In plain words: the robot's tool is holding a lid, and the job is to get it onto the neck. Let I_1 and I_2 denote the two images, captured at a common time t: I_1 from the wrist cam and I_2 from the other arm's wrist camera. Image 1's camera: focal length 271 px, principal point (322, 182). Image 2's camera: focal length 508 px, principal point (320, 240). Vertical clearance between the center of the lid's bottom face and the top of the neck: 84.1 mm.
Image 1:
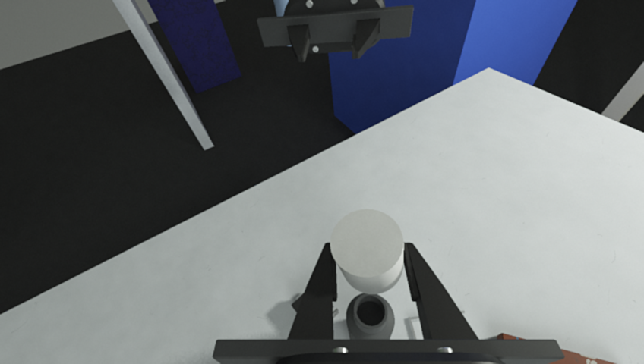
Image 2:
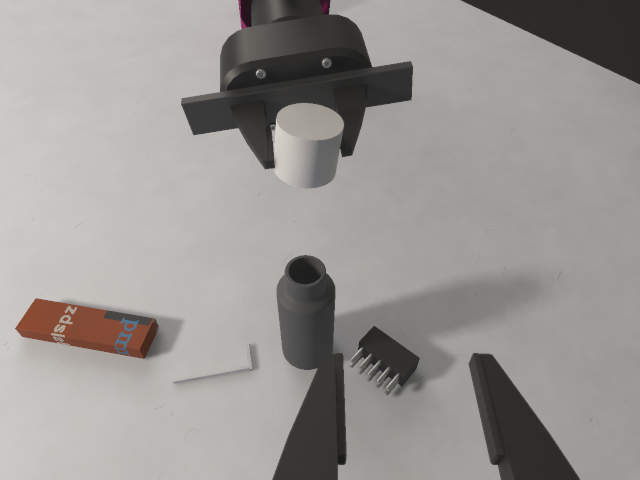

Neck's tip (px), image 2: (305, 270)
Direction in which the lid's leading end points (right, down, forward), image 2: [-0.11, 0.71, 0.70]
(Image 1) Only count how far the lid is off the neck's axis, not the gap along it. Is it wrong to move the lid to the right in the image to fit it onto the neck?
No
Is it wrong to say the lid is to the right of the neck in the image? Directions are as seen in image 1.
Yes
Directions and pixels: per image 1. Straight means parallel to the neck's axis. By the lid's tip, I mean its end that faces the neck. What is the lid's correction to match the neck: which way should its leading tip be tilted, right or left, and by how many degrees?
Left, 7 degrees
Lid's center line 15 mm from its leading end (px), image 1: (368, 251)
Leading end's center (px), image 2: (304, 168)
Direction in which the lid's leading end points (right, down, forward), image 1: [0.23, 0.58, 0.78]
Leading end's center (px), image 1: (371, 262)
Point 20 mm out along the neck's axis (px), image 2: (304, 249)
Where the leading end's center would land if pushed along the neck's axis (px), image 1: (368, 308)
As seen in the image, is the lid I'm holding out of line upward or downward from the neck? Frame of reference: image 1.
upward
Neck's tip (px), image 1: (370, 310)
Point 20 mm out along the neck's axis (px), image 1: (371, 302)
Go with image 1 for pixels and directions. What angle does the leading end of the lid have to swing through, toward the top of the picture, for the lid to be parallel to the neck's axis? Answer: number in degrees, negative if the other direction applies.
-3
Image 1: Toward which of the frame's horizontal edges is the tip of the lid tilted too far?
Toward the top edge
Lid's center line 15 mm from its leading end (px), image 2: (307, 143)
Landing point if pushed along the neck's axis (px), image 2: (307, 272)
